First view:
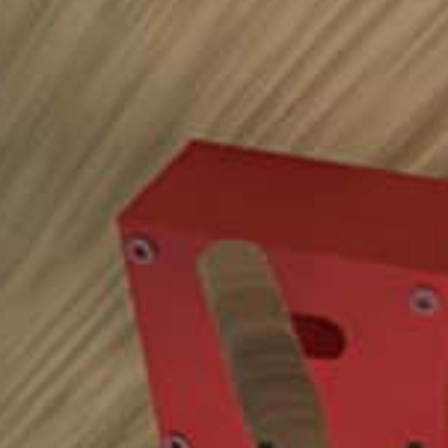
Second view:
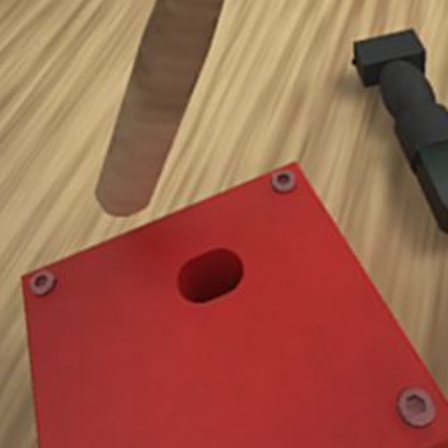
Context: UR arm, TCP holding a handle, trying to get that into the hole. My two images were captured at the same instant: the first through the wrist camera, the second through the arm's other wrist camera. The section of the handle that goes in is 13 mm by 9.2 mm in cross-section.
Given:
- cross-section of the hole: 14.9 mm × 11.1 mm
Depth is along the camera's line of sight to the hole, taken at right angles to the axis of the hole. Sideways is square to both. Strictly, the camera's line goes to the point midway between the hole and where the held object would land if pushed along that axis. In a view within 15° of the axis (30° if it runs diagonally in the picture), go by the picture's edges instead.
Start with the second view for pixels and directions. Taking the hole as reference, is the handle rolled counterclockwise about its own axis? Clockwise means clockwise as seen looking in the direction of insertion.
no
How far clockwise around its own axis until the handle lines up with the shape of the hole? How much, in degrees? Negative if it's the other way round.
-5
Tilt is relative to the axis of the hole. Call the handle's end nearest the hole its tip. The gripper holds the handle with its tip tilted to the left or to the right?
The tip is tilted to the left.
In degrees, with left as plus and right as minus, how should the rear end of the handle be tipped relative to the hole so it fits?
+32°
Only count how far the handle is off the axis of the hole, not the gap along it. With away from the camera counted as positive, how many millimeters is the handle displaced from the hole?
22.5 mm
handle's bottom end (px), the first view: (229, 253)
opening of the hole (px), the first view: (312, 337)
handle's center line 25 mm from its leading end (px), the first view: (254, 329)
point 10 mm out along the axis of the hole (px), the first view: (297, 364)
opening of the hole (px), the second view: (210, 275)
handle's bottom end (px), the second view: (118, 207)
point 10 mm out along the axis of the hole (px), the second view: (199, 250)
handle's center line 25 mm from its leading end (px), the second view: (147, 126)
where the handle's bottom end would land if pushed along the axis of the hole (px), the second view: (128, 224)
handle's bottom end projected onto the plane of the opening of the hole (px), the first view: (242, 235)
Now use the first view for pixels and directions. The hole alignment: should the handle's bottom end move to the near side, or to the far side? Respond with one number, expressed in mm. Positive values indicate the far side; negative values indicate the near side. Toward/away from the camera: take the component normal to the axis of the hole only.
10.9
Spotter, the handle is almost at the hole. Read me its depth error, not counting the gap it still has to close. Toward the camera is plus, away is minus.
+10.9 mm
